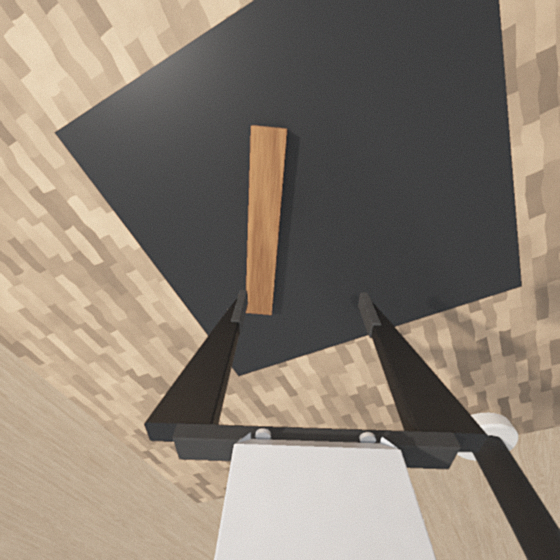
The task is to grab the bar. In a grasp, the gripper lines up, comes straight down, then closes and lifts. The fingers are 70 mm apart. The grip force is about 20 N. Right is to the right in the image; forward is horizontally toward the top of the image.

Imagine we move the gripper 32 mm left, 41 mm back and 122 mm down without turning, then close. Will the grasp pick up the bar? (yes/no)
yes

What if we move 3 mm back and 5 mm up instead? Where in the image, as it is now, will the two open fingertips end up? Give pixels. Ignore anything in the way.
(247, 305) and (359, 307)

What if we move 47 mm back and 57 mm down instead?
(259, 305) and (338, 307)

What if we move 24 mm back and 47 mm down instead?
(257, 290) and (343, 292)

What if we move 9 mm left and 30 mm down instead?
(240, 274) and (337, 276)
